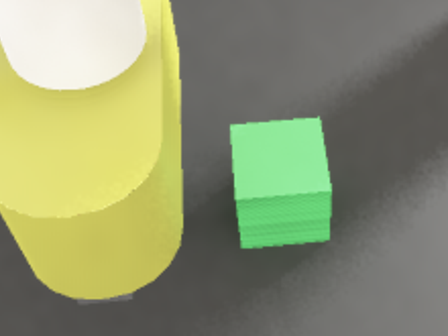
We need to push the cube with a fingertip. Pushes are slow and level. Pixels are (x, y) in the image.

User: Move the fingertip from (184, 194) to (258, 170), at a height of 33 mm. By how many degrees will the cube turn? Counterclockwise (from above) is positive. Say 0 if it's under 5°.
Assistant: 0
